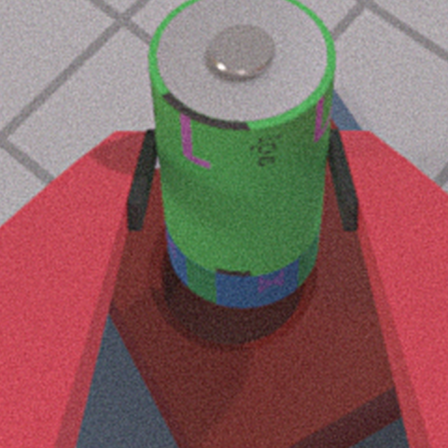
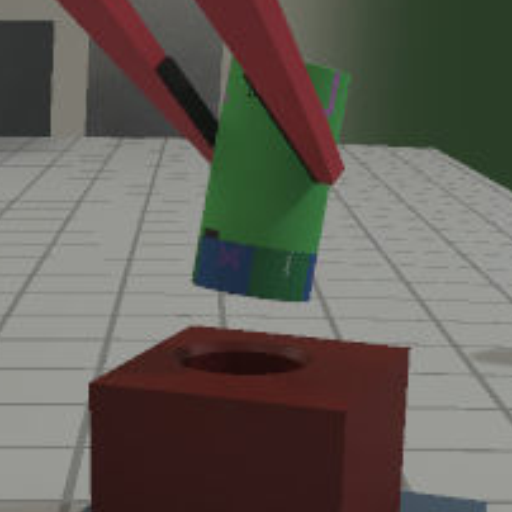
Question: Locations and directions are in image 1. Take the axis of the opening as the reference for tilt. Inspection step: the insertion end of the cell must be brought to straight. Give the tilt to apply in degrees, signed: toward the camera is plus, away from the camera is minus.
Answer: -9.9°
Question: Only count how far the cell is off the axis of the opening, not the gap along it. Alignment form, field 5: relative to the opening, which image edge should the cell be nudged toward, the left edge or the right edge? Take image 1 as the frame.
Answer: Left edge
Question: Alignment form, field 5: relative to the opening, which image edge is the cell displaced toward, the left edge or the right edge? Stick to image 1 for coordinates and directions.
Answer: Right edge
